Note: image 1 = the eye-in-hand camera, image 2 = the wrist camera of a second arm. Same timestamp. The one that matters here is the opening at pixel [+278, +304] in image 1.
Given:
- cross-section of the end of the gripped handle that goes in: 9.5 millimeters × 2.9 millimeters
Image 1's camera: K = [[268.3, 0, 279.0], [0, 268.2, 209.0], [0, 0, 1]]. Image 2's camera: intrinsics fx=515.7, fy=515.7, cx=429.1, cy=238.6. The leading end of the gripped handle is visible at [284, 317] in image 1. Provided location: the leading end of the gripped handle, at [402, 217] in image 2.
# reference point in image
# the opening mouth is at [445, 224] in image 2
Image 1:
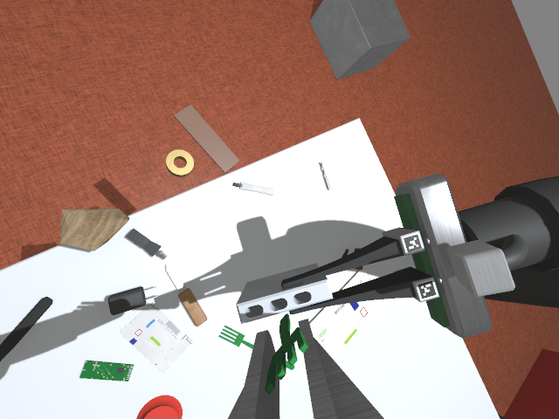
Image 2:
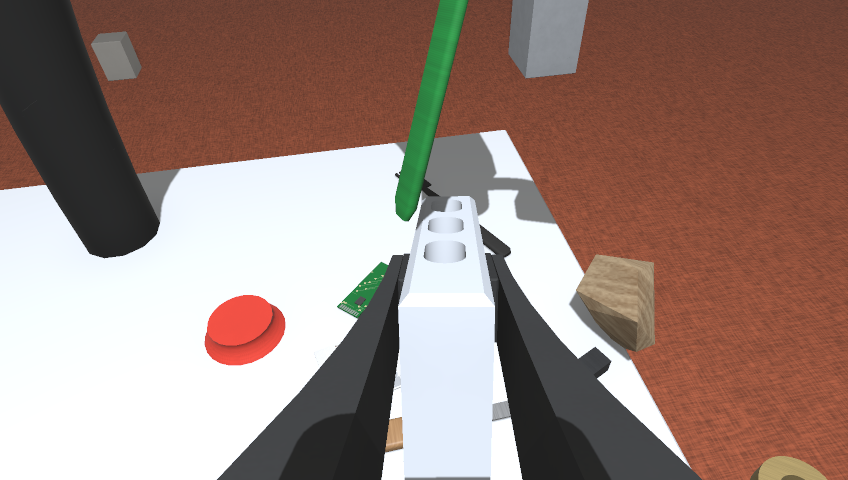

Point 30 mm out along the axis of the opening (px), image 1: [277, 318]
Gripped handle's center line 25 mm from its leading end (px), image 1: [284, 321]
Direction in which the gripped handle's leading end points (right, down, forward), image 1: [0.01, 0.28, 0.96]
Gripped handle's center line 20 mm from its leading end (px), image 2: [419, 143]
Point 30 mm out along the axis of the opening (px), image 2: [445, 109]
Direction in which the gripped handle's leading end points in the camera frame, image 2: [-0.24, 0.90, 0.36]
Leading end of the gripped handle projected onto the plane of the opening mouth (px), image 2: [402, 227]
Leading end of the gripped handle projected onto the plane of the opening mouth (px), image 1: [284, 316]
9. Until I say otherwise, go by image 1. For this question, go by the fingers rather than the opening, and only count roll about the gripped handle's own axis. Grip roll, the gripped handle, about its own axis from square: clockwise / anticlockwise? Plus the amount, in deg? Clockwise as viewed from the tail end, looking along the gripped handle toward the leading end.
32° anticlockwise
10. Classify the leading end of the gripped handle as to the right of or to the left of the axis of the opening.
Right
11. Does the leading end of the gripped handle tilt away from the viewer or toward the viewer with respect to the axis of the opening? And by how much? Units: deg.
15° away
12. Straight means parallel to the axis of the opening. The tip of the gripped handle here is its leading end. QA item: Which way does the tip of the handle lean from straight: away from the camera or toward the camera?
The tip leans 15° away from the camera.
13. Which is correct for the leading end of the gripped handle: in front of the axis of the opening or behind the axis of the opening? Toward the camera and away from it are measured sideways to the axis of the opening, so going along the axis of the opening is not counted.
Behind
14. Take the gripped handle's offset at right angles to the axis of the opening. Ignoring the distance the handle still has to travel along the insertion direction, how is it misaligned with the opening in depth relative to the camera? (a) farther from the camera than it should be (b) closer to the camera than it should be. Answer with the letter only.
a
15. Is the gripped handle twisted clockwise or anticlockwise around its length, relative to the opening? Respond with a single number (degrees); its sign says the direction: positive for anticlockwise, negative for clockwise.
31
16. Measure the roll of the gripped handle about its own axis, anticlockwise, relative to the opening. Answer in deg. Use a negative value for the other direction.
31
